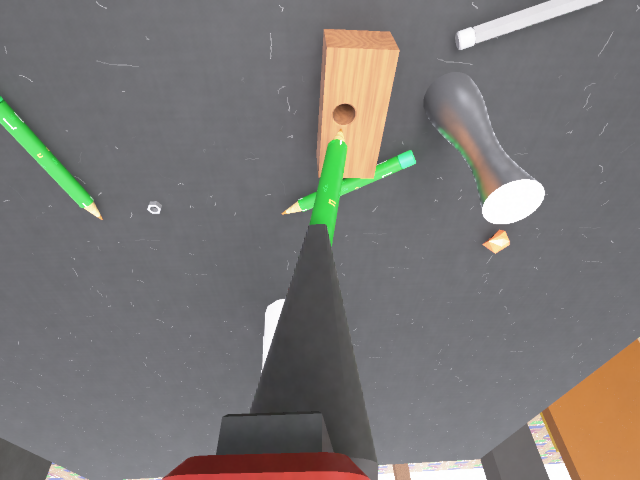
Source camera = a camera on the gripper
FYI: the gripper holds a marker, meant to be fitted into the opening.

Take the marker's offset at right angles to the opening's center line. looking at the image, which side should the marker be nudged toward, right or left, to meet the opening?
right
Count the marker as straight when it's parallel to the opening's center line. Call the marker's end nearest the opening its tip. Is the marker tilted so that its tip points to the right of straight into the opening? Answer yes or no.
yes
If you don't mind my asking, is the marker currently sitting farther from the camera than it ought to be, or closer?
closer
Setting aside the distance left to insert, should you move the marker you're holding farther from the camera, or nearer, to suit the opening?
Farther
